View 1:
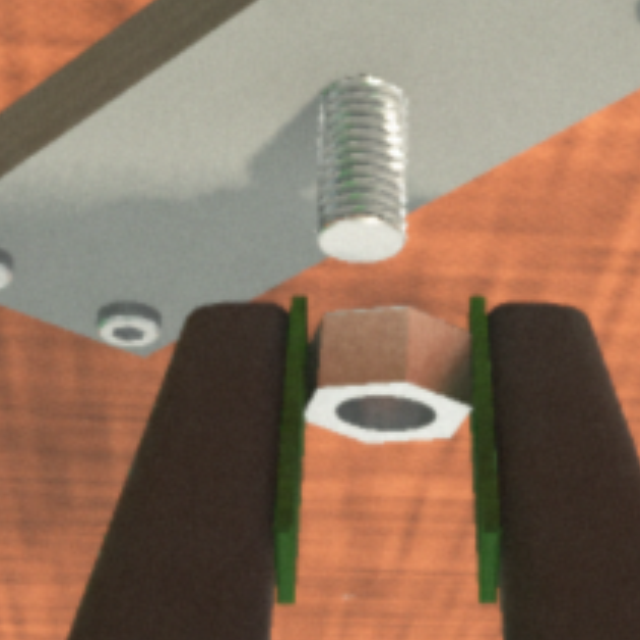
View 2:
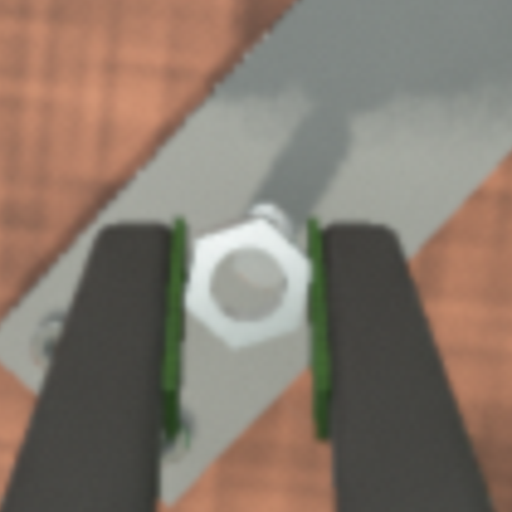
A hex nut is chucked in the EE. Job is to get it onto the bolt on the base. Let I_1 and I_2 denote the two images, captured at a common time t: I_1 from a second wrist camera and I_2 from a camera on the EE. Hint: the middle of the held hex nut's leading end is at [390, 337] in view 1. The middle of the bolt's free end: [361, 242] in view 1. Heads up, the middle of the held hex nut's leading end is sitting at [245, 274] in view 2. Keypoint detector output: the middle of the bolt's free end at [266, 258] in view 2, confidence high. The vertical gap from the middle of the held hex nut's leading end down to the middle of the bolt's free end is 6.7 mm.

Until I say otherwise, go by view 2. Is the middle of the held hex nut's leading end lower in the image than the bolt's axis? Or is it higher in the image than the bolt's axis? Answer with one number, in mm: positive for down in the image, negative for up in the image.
-0.2
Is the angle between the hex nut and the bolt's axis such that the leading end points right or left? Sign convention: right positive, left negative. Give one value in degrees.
-3
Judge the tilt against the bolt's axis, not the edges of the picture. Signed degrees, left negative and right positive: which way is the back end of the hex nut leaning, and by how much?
+3°
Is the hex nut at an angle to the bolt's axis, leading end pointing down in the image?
yes
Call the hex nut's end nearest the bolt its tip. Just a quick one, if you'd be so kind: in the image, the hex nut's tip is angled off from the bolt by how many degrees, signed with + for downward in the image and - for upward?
+4°
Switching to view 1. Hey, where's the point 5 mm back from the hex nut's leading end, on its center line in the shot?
[385, 412]
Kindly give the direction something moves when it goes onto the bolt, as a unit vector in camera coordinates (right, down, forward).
[-0.01, -0.85, 0.53]
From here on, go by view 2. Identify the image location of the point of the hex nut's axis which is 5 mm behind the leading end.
[248, 284]
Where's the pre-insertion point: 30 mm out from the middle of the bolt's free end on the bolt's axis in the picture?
[272, 354]
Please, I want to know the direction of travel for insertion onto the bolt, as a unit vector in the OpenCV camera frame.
[-0.03, -0.11, 0.99]
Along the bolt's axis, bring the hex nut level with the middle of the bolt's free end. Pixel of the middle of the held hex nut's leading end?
[245, 256]
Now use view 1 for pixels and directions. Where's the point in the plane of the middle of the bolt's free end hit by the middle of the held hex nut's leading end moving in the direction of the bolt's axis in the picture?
[390, 243]
